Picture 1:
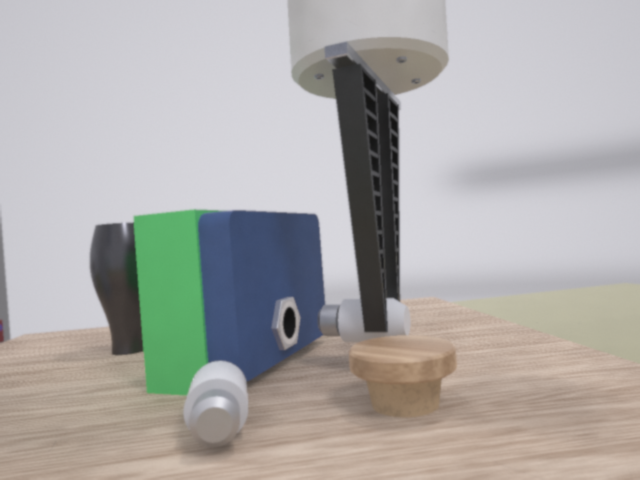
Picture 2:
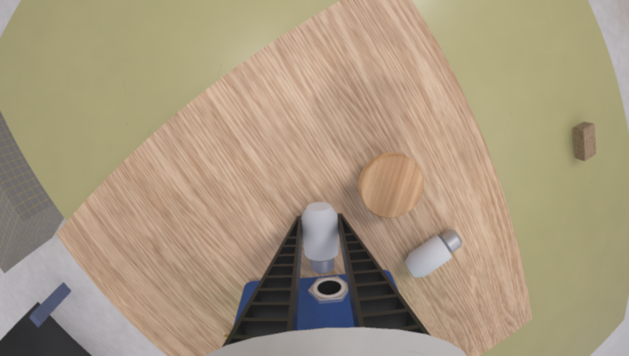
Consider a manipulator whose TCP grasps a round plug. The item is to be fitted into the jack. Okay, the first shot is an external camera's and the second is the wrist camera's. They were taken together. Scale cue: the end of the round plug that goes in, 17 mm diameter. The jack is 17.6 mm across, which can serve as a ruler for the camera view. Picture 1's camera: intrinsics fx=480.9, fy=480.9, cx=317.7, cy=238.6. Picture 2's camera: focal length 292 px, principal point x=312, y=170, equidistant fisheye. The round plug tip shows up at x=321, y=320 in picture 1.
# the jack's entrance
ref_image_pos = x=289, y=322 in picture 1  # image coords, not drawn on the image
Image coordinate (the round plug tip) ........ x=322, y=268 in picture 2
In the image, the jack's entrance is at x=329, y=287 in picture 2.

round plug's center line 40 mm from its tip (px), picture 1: x=393, y=320
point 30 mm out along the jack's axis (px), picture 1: x=341, y=322
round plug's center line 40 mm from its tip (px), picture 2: x=319, y=216
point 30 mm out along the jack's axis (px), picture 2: x=326, y=252
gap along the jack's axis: 18 mm
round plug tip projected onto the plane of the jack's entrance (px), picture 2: x=324, y=288
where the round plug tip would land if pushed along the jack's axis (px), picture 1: x=292, y=320

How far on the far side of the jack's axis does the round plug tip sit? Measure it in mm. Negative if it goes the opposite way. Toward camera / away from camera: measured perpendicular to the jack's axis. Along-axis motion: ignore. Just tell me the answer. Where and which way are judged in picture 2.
-1

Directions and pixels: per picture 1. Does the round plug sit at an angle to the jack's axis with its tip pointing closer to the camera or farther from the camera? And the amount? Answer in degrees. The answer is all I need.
farther, 1 degree

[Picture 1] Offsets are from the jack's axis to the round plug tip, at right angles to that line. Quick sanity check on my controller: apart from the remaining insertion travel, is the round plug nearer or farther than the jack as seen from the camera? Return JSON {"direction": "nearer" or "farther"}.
{"direction": "farther"}

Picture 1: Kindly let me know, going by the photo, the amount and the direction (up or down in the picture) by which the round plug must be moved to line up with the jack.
Down, 1 mm
